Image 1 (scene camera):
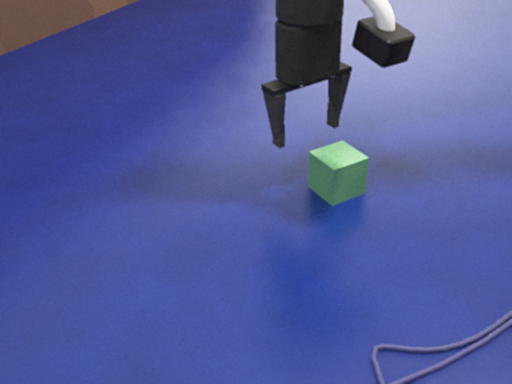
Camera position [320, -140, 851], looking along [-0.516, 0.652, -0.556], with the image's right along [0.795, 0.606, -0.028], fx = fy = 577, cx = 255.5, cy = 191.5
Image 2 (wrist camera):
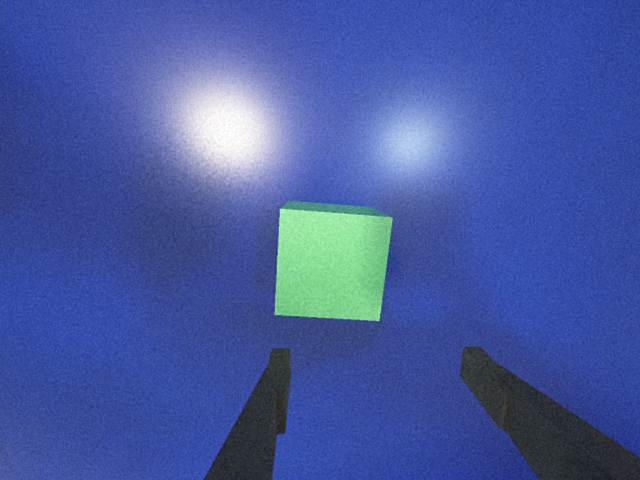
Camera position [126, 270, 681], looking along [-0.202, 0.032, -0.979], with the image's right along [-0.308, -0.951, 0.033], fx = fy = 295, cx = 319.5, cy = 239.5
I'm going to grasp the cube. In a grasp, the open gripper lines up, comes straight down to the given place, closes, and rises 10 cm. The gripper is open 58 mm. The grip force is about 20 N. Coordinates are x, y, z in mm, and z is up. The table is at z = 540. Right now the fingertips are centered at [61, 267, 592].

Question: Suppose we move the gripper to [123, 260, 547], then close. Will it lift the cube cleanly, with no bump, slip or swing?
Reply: No

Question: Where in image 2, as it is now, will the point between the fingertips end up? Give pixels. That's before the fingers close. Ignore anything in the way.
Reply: [333, 177]

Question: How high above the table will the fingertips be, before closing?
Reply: 7 mm

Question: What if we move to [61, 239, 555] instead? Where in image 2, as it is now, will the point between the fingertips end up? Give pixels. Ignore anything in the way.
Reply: [418, 295]

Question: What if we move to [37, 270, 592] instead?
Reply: [387, 421]
